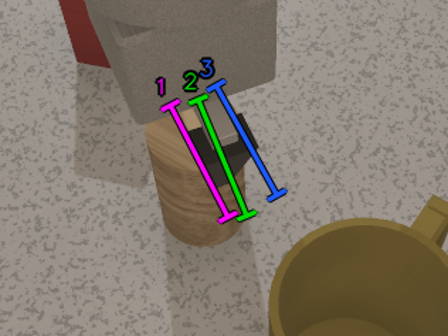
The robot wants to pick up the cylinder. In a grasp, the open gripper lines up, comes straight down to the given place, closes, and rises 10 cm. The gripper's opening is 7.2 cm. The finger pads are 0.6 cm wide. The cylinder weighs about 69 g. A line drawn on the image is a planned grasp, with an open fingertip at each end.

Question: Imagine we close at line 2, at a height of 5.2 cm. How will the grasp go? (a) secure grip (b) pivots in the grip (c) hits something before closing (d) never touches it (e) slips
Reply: a
